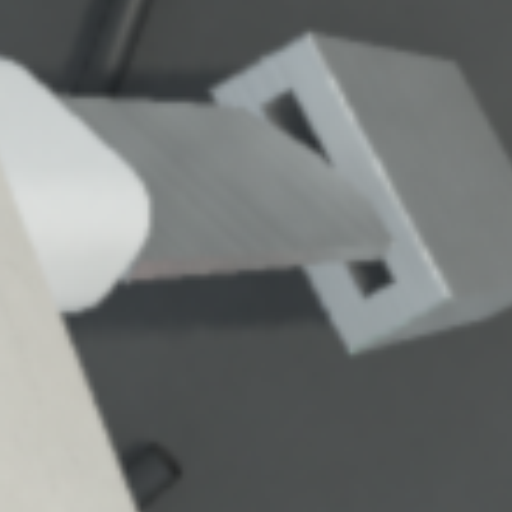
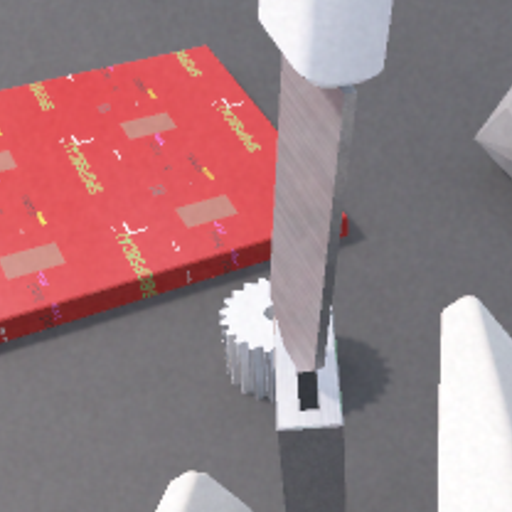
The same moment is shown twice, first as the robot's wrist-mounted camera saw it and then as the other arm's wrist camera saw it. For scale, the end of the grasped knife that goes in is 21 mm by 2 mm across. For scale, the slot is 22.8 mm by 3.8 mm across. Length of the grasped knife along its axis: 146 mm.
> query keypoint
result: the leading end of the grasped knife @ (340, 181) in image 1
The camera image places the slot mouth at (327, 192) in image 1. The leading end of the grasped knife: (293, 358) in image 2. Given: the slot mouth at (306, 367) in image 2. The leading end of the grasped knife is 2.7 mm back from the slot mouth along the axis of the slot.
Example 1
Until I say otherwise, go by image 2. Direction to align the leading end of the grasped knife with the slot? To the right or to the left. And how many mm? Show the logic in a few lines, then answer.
Leading end at (293, 358), slot at (306, 367)
Gap along the axis ≈ 2.7 mm
Pushed straight in, it lands at (294, 368)
Its miss has a component of 12.4 px to the left
Scale that way ≈ 5.15 px/mm
Offset = 12.4 / 5.15 = 2.4 mm
=> 2.4 mm right
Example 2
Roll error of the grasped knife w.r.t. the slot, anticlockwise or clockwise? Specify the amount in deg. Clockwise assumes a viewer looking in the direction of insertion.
21 degrees anticlockwise
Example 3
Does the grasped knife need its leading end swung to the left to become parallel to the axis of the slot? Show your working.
Leading end at (293, 358)
50 mm back along its center line: (311, 144)
If it were straight, that would be at (276, 133)
The difference has a component of 34.6 px to the right
At about 6.42 px/mm, that's 34.6 / 6.42 = 5.4 mm
Its rear end leans asin(5.4 / 50) = 6° that way, so its leading end points to the left
=> no
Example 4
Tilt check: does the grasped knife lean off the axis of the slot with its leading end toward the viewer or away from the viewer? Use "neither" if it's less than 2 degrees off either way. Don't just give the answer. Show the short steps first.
If it were straight, the grasped knife would be seen about 45° from end-on
It's seen about 42° from end-on
Its rear end leans 45 - 42 = 3° toward the viewer, so its leading end points away from the viewer
=> away
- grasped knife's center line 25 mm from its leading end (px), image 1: (244, 182)
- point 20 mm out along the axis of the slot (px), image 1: (275, 194)
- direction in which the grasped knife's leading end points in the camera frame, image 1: [0.49, 0.03, 0.87]
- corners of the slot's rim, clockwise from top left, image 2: (294, 328), (313, 327), (319, 409), (299, 410)
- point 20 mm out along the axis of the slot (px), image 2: (301, 289)
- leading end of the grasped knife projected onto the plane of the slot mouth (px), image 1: (347, 181)
